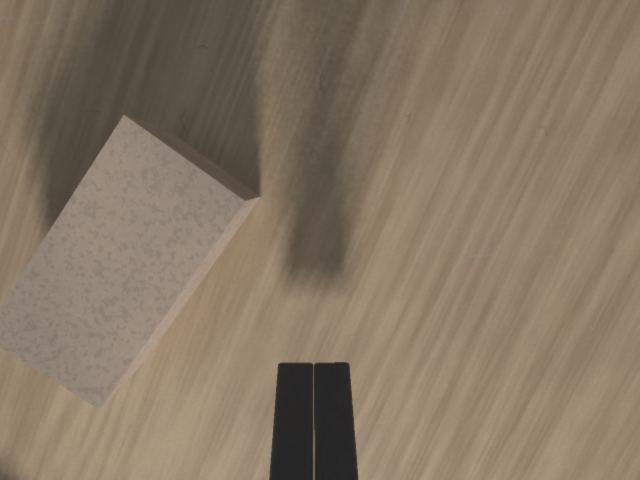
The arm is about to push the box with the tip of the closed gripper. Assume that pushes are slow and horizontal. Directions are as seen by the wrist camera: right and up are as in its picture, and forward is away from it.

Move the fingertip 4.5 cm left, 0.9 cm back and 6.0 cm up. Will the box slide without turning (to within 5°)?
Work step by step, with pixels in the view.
The push goes from (313, 368) to (147, 158).
In the view, it goes mostly up.
The center of mass is at (136, 258).
The push's line passes right of the center of mass.
Pushing up, right of the center of mass, turns it counterclockwise.
Answer: No.

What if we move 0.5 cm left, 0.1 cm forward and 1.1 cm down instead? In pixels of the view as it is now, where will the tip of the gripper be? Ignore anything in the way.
(297, 405)

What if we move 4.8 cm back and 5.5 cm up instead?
(309, 141)
